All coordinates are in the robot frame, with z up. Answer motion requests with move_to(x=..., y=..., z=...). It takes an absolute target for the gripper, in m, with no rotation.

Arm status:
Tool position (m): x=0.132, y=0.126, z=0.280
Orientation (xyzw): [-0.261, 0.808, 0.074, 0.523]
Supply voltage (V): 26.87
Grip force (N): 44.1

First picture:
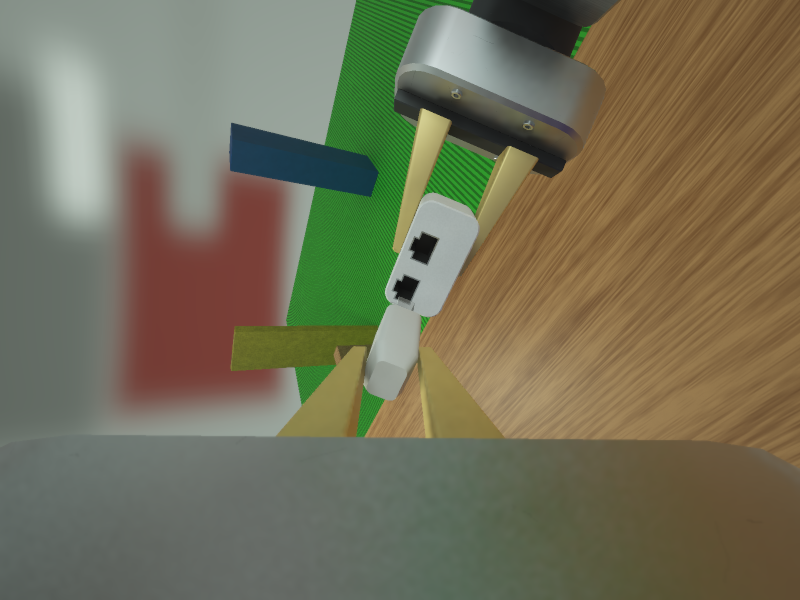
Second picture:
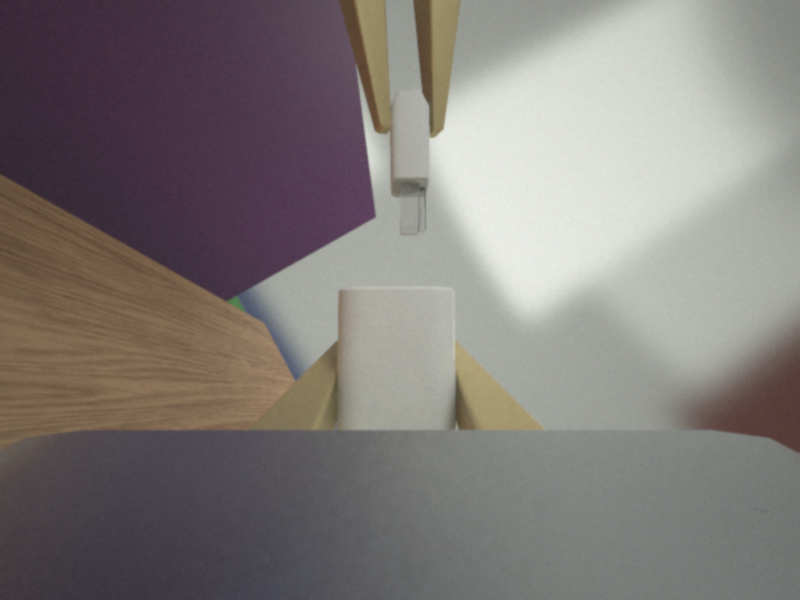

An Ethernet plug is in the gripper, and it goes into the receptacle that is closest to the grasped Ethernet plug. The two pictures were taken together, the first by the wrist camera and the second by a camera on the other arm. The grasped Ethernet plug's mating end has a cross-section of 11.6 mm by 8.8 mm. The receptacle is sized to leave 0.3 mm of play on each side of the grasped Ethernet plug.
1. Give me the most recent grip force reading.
44.1 N
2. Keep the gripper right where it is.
move_to(x=0.132, y=0.126, z=0.280)
